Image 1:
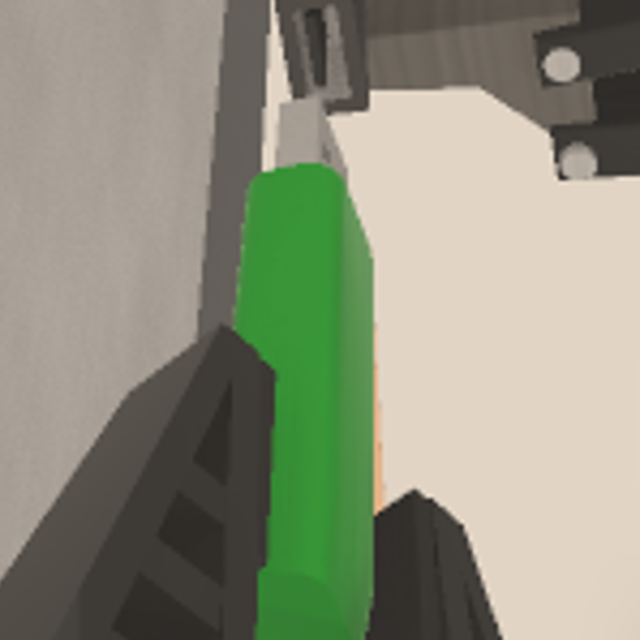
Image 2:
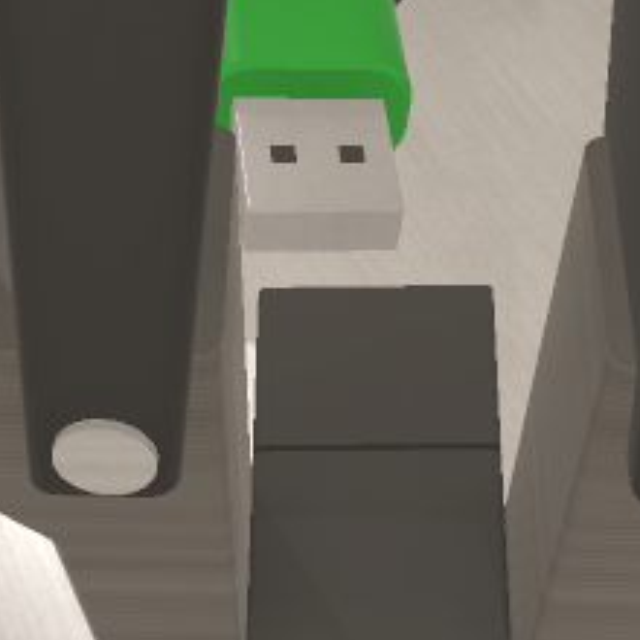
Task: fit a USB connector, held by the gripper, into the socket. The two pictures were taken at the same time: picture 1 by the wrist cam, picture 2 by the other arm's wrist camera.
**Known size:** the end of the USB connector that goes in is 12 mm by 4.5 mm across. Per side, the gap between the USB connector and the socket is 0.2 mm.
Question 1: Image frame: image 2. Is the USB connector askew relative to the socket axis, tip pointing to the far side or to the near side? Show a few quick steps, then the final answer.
Tip at (323, 231)
20 mm back along its center line: (295, 50)
If it were straight, that would be at (325, 41)
The difference has a component of 7.6 px to the far side
At about 10.2 px/mm, that's 7.6 / 10.2 = 0.7 mm
Its tail end leans asin(0.7 / 20) = 2° that way, so its tip points to the near side
=> near side
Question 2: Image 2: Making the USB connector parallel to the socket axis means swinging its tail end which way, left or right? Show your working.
Tip at (323, 231)
20 mm back along its center line: (295, 50)
If it were straight, that would be at (325, 41)
The difference has a component of 30.3 px left
At about 12.2 px/mm, that's 30.3 / 12.2 = 2.5 mm
Its tail end leans asin(2.5 / 20) = 7° that way, so its tip points right
=> right
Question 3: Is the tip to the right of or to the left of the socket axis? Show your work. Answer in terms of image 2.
Tip at (323, 231), socket at (375, 327)
Gap along the axis ≈ 10.1 mm
Pushed straight in, it lands at (322, 339)
Its miss has a component of 53.7 px left
Scale that way ≈ 13.8 px/mm
Offset = 53.7 / 13.8 = 3.9 mm
=> left
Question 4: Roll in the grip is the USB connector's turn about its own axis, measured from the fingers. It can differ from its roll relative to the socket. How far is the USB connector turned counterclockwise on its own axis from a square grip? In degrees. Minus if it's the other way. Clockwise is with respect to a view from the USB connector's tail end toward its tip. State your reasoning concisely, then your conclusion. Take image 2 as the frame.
Across its tip, its midline runs from (244, 232) to (400, 231)
Square in the fingers, that would run from (254, 204) to (387, 257)
So it's rolled about 27° clockwise
=> -27
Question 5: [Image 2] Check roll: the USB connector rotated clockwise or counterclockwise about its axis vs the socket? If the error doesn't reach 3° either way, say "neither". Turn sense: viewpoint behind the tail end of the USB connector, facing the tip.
counterclockwise
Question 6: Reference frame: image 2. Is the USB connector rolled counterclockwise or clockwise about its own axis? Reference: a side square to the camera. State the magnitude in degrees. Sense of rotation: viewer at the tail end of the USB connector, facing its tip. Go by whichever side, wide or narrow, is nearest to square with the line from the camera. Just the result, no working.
12° counterclockwise
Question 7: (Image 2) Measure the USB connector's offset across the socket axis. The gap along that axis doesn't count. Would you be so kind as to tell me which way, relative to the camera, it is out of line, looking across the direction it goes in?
Away from the camera
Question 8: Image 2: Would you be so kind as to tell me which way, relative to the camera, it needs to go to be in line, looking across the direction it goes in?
Toward the camera
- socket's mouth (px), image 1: (322, 55)
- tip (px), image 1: (314, 138)
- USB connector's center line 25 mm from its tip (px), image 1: (305, 328)
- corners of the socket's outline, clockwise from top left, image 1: (293, 11), (335, 6), (350, 98), (309, 102)
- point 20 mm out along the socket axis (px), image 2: (374, 120)
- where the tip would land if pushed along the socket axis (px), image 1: (316, 85)
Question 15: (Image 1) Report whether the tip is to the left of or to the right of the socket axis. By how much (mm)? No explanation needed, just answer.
0.6 mm left
